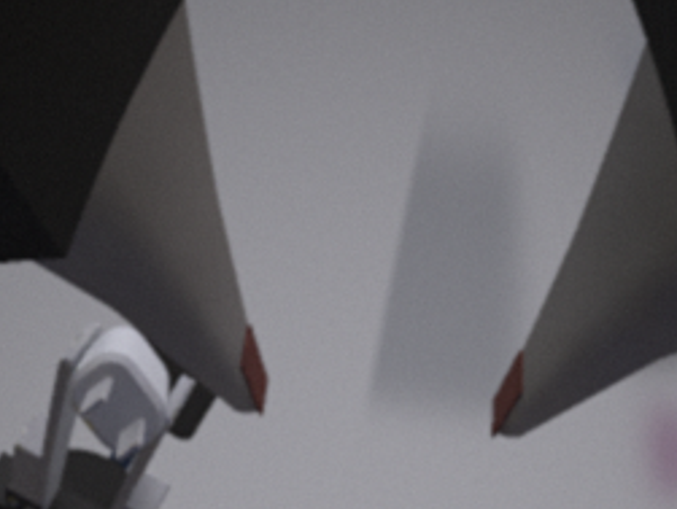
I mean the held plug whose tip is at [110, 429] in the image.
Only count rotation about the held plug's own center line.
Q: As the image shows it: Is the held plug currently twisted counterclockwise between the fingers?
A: no
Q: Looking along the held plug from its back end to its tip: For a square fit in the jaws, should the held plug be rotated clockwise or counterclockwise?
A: clockwise
